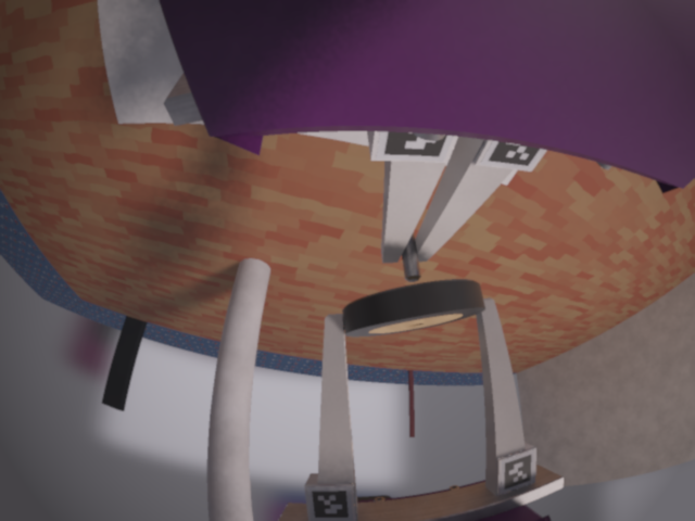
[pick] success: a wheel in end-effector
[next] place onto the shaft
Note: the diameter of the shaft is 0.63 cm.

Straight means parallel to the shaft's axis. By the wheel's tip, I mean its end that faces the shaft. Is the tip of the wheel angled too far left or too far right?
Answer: Too far left
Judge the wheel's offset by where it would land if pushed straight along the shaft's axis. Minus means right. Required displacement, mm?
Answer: -1.7 mm
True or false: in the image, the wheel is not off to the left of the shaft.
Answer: False
